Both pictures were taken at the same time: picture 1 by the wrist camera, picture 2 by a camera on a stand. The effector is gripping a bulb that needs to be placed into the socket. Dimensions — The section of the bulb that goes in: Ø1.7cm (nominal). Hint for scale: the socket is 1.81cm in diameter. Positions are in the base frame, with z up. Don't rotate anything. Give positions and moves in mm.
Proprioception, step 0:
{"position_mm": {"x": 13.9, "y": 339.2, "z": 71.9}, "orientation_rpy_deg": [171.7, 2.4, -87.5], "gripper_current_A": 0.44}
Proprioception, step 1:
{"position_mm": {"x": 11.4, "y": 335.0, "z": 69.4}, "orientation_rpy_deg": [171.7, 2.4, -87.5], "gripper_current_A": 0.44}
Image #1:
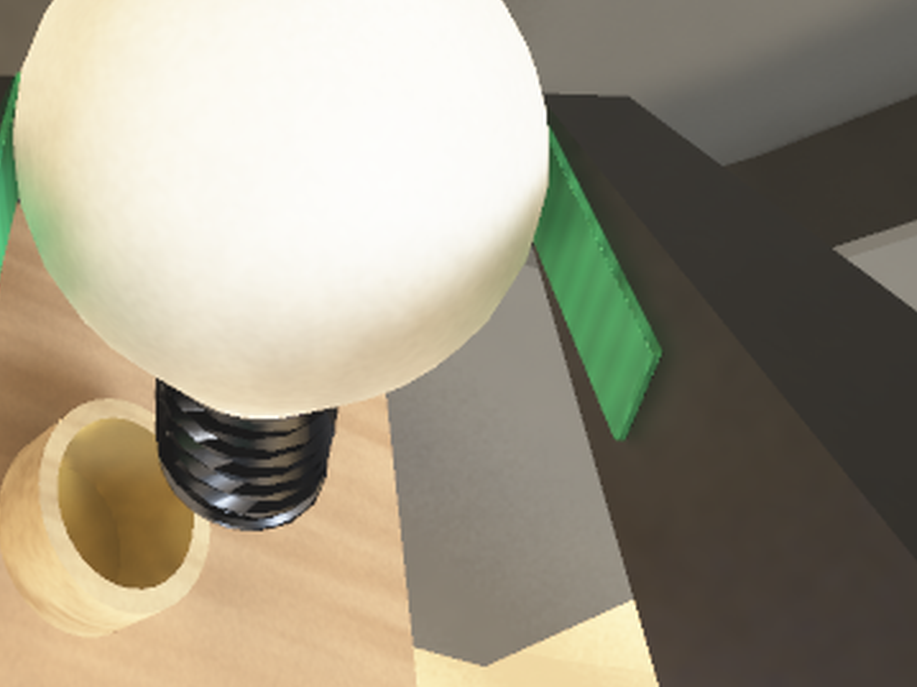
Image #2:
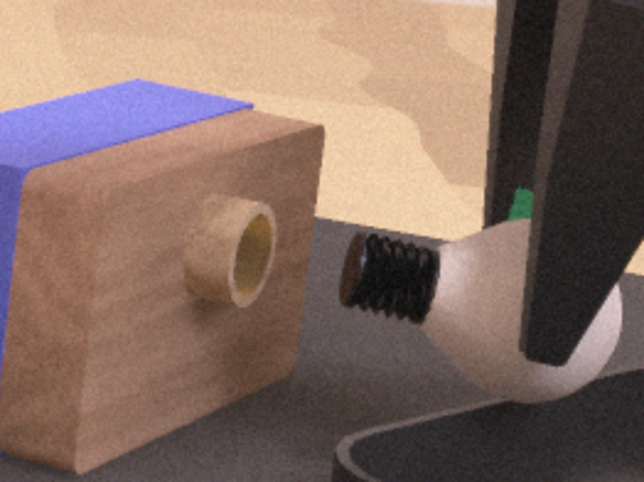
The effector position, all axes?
{"x": 11.4, "y": 335.0, "z": 69.4}
